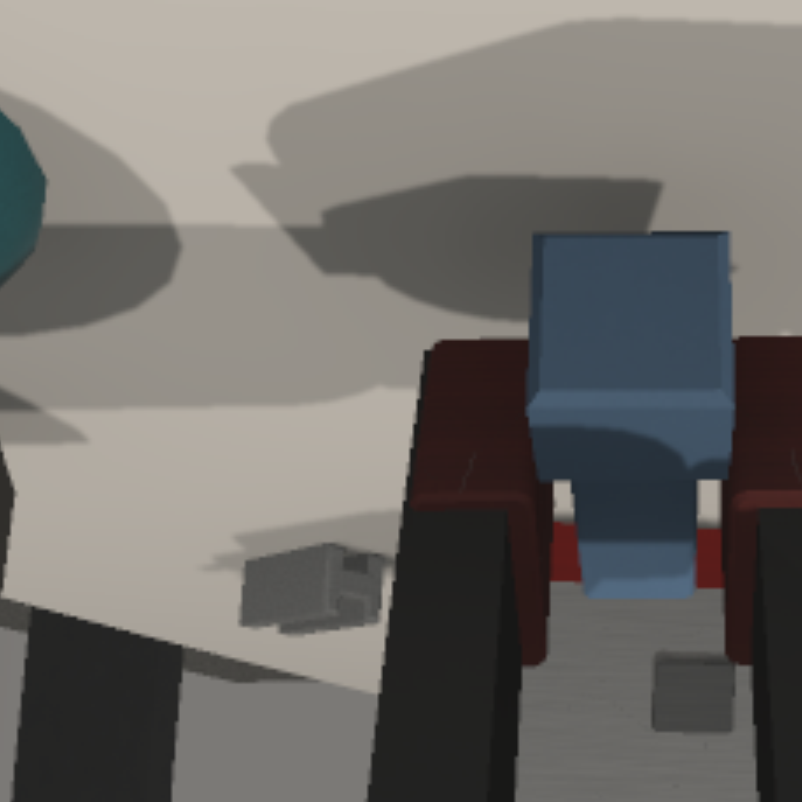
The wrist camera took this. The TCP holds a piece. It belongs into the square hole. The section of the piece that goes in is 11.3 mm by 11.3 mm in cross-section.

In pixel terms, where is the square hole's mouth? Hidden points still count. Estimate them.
(693, 692)
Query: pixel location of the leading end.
(638, 549)
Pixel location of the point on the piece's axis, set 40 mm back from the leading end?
(632, 367)
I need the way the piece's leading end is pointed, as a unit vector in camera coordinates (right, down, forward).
[-0.03, 0.41, 0.91]
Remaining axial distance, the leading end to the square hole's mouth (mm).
Hard to tell from nearly end-on: about 51 to 77 mm. A side view would help.
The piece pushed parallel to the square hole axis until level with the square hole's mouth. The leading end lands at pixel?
(659, 656)
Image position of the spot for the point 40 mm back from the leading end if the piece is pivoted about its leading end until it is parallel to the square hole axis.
(618, 443)
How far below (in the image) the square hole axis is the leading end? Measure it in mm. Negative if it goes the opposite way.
-5
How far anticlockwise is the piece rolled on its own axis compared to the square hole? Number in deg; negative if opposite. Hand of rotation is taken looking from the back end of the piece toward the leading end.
3
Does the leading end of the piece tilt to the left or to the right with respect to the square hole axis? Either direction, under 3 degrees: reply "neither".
neither
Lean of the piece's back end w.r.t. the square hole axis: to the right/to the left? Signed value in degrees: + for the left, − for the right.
-1
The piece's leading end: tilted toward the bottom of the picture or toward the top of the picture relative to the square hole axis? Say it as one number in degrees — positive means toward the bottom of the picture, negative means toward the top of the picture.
10
